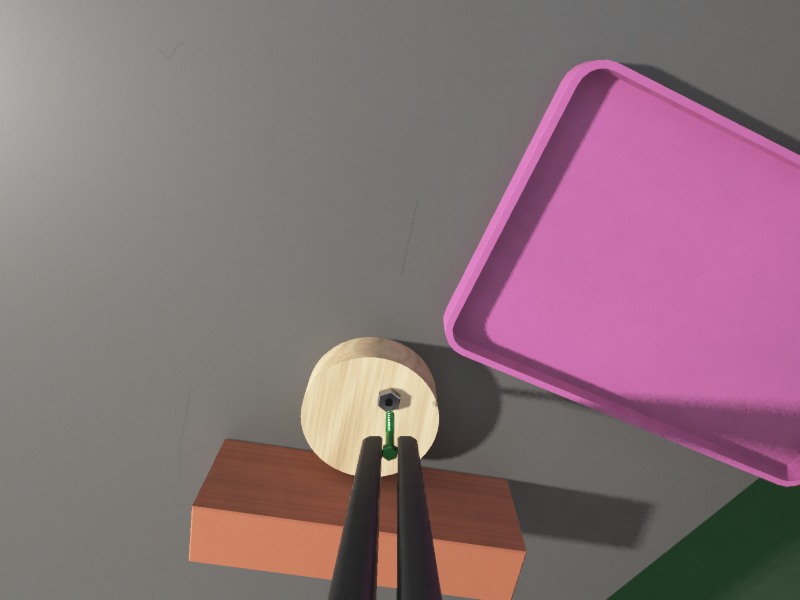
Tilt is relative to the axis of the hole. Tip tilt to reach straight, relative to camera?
2° toward the camera.

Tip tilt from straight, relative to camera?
2° away from the camera.

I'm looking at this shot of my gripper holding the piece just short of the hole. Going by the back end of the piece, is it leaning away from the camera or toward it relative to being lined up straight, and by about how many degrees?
Toward the camera, 2°
